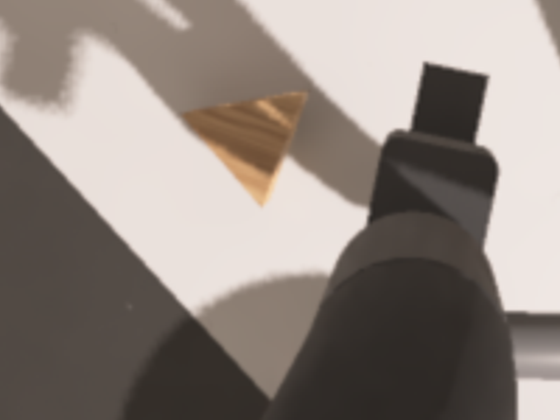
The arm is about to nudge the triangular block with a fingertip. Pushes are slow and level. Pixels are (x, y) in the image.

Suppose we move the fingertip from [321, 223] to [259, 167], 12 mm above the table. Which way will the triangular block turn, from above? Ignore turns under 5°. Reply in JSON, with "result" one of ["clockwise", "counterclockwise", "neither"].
{"result": "clockwise"}
